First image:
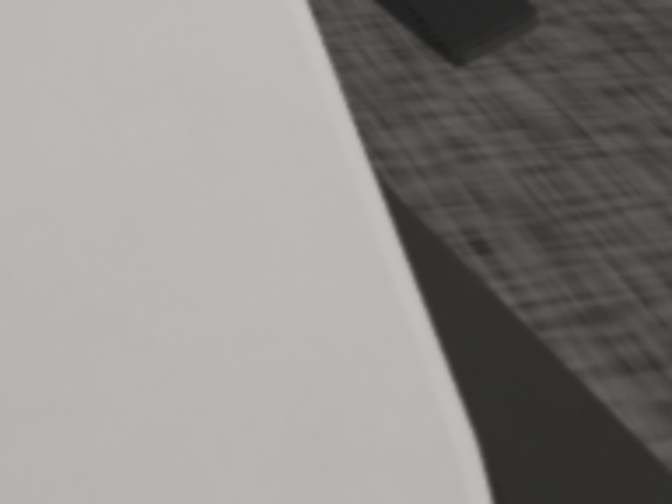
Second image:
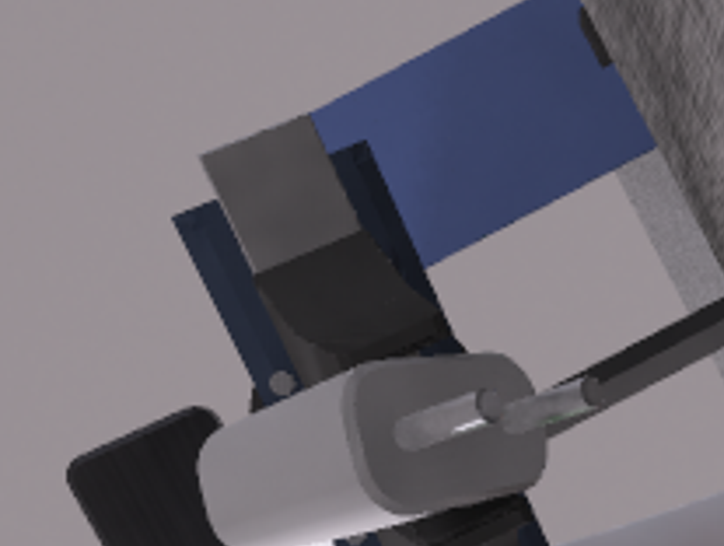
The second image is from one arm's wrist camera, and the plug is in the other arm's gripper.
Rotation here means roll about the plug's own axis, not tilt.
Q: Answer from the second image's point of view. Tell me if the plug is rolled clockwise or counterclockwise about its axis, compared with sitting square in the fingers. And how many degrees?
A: Clockwise, 15°
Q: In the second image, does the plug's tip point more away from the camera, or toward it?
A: Toward
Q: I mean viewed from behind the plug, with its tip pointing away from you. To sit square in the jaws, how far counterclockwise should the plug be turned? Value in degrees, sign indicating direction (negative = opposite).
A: -15
